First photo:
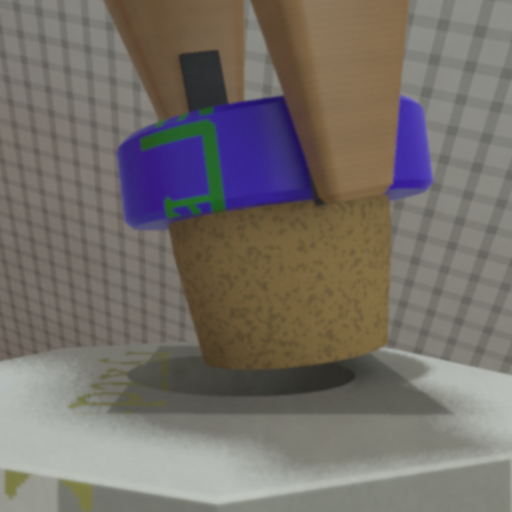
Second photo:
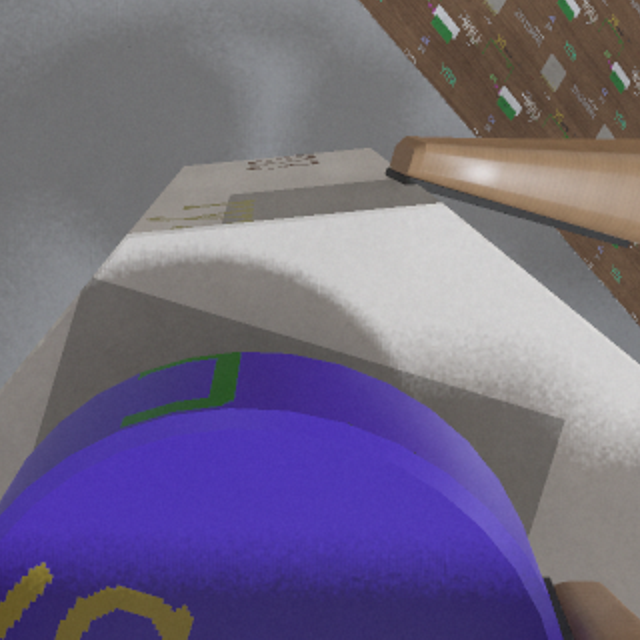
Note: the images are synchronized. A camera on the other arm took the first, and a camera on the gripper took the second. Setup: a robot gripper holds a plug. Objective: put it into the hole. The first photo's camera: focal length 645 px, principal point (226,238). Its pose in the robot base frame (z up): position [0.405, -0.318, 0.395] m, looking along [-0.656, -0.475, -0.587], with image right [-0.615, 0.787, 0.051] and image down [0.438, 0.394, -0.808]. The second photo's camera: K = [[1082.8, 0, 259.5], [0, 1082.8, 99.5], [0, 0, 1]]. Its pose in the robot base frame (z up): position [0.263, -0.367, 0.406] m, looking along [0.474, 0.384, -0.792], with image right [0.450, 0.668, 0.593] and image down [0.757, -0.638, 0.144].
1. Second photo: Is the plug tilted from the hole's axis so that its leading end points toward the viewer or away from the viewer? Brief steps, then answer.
If it were straight, the plug would be seen about 21° from end-on
It's seen about 28° from end-on
Its rear end leans 28 - 21 = 7° away from the viewer, so its leading end points toward the viewer
=> Toward
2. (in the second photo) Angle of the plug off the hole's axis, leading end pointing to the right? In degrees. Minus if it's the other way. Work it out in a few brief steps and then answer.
Leading end at (266,485)
20 mm back along its center line: (257,608)
If it were straight, that would be at (266,580)
The difference has a component of 8.9 px to the left
At about 12.31 px/mm, that's 8.9 / 12.31 = 0.7 mm
Its rear end leans asin(0.7 / 20) = 2° that way, so its leading end points to the right
=> 2
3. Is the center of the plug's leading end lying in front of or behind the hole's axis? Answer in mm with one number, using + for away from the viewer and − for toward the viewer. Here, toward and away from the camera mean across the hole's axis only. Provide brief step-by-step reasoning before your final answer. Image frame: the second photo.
The second photo: leading end at (266,485), hole at (270,557)
The first photo: leading end at (294,349), hole at (240,371)
Let g be the gap along the axis, d the offset away from the second photo's camera, and s the offset to the right in the second photo
s ≈ -0.4 mm
In the second photo it looks -6.6 mm out along the axis: 0.42 g + 0.91 d = -6.6
In the first photo it looks 3.2 mm out along the axis: 0.98 g - 0.05 d - 0.17 s = 3.2
Solving: g = 2.8 mm, d = -8.5 mm
=> -8.5
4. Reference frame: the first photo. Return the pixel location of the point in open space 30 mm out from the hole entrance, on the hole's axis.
(240,163)
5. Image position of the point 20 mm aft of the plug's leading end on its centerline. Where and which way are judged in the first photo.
(277,216)
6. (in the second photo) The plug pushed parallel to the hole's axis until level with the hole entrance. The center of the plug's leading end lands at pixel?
(266,474)
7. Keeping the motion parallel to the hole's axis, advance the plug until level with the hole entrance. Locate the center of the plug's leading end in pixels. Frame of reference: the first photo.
(294,368)
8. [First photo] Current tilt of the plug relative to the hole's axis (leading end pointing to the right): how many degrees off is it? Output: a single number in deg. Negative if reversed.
7
